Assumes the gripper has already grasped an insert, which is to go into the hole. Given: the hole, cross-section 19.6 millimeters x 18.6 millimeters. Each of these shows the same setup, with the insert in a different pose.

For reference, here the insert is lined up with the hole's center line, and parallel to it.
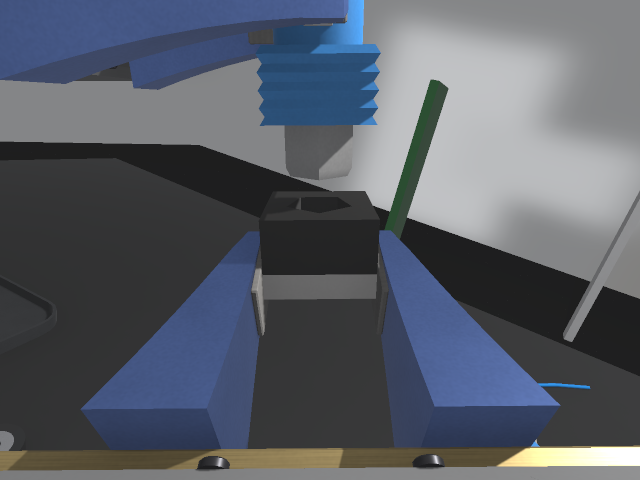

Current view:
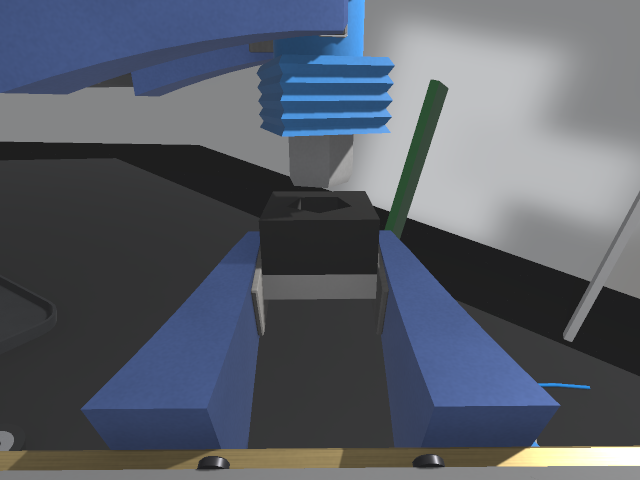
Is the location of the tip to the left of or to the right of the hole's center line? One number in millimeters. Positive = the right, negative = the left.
0.0

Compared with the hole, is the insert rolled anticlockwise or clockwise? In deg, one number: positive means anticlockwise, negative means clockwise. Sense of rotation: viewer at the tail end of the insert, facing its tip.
+17

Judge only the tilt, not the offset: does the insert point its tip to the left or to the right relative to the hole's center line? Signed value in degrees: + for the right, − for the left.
0

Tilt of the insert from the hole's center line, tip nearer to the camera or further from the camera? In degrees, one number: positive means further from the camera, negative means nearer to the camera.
0

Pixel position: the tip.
(318, 182)

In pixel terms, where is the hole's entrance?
(319, 203)

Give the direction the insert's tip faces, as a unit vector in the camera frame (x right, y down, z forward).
[0.01, 0.94, 0.35]

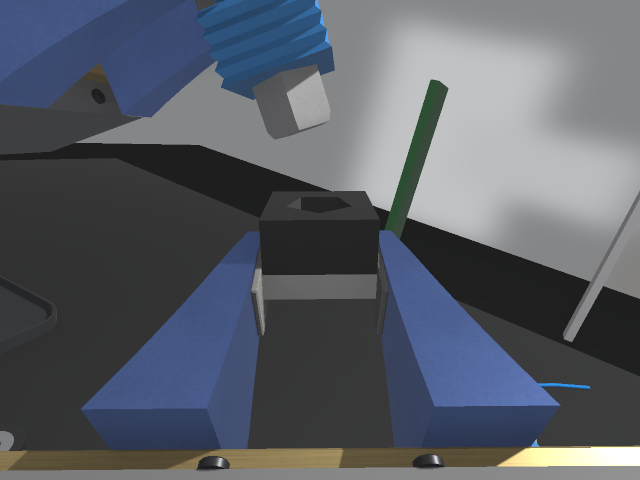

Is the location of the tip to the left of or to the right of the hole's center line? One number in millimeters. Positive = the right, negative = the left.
-4.7

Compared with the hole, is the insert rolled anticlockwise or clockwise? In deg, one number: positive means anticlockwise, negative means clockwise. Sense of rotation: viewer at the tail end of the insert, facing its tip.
-3

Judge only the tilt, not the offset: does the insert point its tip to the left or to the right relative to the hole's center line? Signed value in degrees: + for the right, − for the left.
+17

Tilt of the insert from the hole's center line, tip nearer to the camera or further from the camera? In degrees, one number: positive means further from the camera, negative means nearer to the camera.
-6

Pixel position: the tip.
(302, 130)

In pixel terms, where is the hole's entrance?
(319, 203)

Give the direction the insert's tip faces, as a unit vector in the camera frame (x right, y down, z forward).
[0.31, 0.92, 0.24]

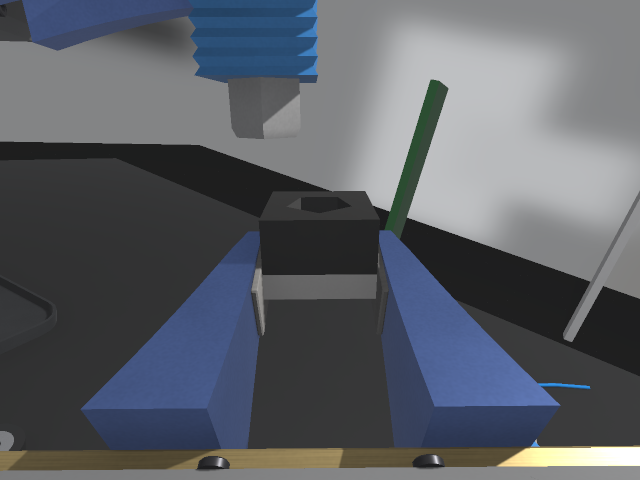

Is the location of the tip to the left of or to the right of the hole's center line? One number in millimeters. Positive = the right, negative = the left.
-14.6

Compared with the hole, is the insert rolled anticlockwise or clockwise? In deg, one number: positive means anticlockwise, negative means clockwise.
+1

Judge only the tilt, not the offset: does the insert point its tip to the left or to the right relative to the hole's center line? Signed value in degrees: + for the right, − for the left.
0

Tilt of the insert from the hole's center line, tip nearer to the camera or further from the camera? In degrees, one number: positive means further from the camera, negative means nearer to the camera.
-1

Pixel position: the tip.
(267, 136)

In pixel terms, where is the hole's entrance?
(319, 203)

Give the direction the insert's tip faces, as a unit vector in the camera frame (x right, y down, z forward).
[0.01, 0.94, 0.34]

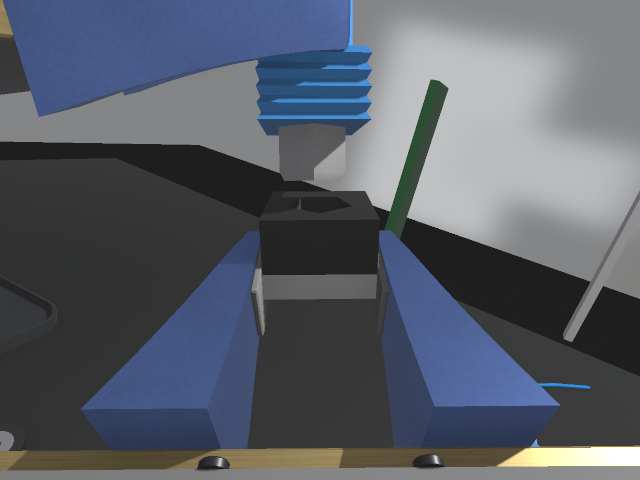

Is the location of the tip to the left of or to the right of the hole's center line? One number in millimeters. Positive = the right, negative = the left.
-2.0

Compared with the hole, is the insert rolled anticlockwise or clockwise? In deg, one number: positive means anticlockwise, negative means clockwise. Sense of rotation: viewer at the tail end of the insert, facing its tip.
+4

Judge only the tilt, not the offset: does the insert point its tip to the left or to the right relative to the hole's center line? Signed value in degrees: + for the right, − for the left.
0

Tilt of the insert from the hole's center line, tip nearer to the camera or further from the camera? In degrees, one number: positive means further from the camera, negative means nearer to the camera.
-12

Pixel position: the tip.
(312, 180)

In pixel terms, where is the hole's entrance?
(319, 203)

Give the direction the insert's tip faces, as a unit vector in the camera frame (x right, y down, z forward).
[0.01, 0.99, 0.16]

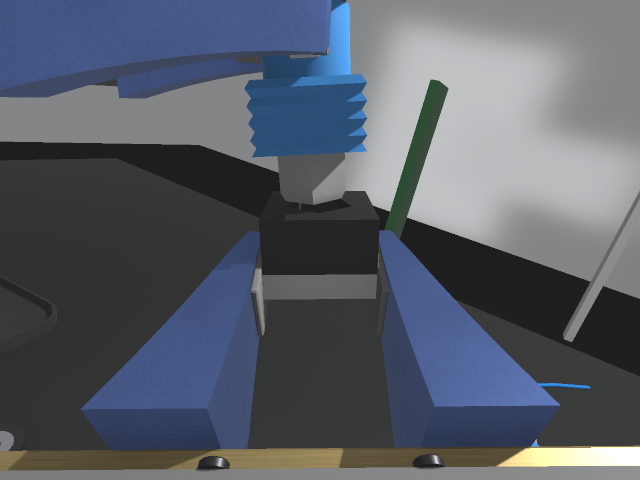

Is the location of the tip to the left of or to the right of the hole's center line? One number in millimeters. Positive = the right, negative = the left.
-1.7

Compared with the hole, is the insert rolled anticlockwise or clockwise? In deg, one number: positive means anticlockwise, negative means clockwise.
0

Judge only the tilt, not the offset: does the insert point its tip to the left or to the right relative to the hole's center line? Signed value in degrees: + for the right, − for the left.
+2

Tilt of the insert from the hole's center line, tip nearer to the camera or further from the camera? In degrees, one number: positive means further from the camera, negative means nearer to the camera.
0

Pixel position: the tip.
(313, 197)

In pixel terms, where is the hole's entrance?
(319, 203)

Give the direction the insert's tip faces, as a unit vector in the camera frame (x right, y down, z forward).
[0.05, 0.94, 0.35]

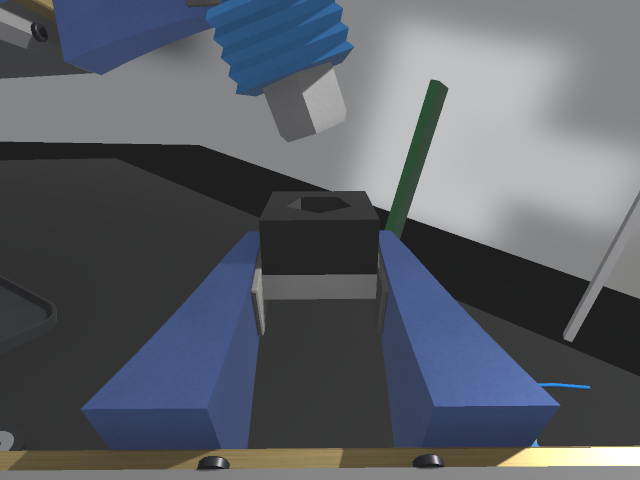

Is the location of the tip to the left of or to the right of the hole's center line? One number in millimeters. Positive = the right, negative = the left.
-0.7

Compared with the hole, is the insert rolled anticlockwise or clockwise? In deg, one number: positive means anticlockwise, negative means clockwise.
+1

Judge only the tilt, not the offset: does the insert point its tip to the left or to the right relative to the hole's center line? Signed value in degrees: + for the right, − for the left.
+19

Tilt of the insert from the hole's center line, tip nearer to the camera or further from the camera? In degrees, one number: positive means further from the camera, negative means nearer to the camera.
0

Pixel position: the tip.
(316, 131)

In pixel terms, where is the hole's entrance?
(319, 203)

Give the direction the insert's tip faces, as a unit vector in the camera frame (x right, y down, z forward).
[0.34, 0.88, 0.33]

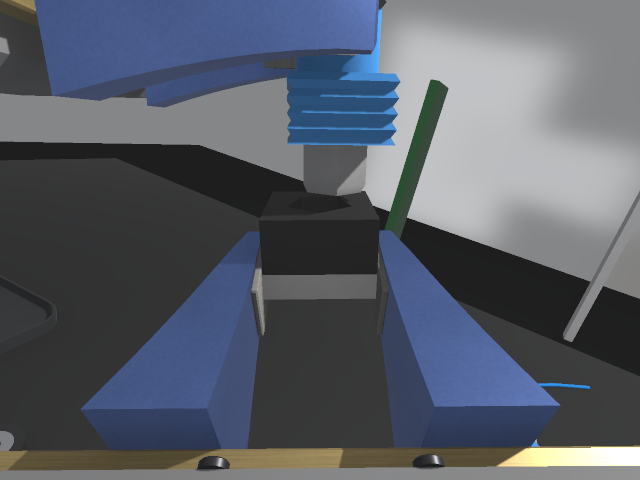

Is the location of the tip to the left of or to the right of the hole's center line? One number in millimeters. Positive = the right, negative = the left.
+4.4

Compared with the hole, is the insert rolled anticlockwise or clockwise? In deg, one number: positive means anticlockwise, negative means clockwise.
+4

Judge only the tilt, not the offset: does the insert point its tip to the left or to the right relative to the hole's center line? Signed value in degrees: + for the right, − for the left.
-1

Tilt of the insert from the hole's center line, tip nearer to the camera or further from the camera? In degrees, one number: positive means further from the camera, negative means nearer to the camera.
-3

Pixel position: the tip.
(333, 190)

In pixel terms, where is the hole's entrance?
(319, 203)

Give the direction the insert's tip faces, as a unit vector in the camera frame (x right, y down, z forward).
[-0.02, 0.95, 0.31]
